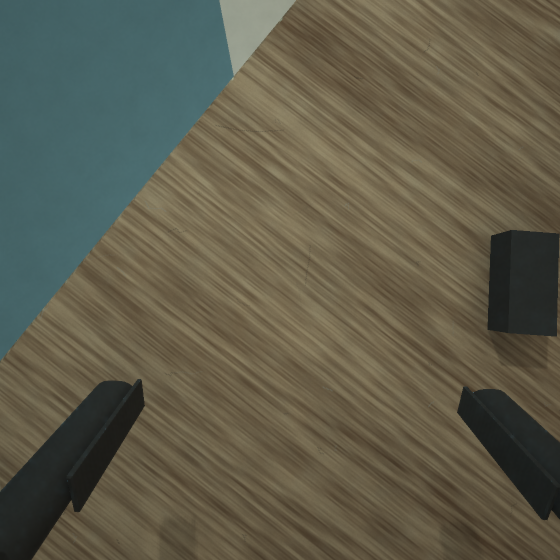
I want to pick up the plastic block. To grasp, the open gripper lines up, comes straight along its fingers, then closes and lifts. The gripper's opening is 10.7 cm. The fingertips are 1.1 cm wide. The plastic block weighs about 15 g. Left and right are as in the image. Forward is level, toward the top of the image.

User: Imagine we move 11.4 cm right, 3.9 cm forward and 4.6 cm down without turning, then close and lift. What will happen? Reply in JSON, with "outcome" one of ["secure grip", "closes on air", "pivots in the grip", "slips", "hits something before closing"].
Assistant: {"outcome": "secure grip"}

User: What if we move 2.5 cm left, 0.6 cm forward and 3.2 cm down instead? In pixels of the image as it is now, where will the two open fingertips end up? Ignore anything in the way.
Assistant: (117, 356) and (359, 362)

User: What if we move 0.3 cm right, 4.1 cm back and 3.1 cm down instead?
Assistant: (179, 467) and (426, 471)

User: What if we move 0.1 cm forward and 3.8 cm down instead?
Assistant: (179, 362) and (410, 368)

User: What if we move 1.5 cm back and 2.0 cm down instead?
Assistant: (164, 416) and (431, 421)
